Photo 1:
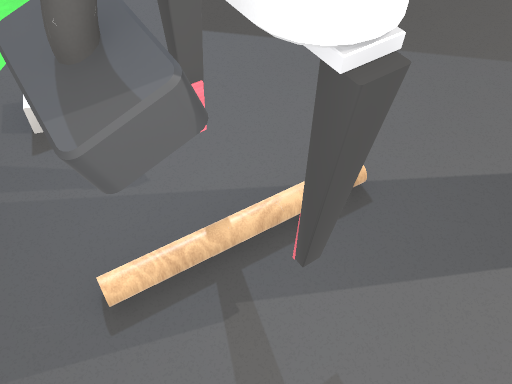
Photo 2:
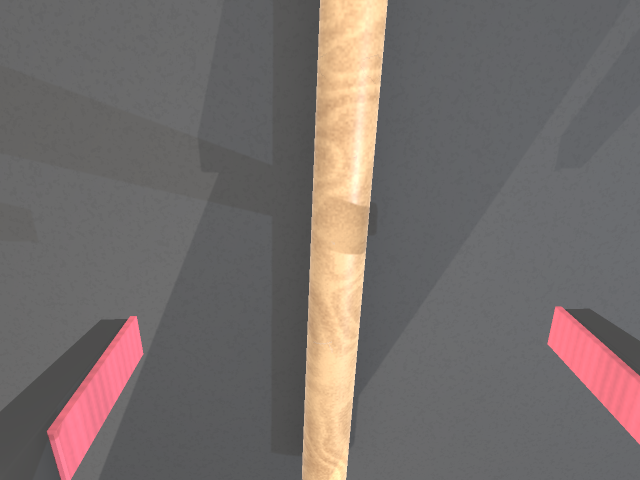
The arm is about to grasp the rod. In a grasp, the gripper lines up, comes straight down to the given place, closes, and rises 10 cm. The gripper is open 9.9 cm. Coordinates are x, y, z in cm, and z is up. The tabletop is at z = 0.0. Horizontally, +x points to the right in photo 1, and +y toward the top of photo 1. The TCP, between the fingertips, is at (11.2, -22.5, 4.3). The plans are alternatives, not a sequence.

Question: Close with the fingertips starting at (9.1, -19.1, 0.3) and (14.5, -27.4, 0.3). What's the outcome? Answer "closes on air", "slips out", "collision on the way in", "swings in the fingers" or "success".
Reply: success

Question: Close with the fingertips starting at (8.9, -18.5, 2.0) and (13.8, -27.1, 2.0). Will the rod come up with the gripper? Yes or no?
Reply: No

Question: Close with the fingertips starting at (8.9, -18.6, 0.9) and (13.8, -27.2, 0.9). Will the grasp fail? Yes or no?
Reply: No
